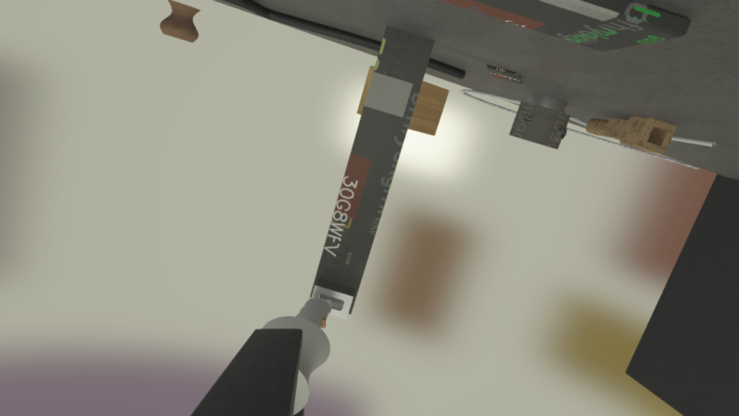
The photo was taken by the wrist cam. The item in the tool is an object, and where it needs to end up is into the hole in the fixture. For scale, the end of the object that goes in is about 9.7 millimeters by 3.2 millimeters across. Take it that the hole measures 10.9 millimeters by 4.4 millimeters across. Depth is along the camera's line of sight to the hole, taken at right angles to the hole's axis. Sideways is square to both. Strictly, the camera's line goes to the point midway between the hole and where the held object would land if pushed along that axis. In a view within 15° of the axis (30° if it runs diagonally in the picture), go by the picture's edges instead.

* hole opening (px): (330, 302)
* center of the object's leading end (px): (321, 302)
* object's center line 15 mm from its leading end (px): (312, 315)
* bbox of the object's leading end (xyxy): [311, 297, 331, 306]
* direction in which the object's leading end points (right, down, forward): [0.14, -0.18, 0.97]
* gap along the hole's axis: 2.7 mm
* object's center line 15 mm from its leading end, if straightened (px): (315, 316)
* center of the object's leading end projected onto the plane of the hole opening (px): (322, 299)
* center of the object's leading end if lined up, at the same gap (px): (329, 304)

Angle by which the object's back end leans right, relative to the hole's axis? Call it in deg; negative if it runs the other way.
-5

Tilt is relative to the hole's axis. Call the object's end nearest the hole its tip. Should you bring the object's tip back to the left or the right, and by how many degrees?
The left, 5°

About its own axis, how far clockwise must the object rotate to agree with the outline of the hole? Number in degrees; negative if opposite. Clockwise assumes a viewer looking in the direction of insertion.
+12
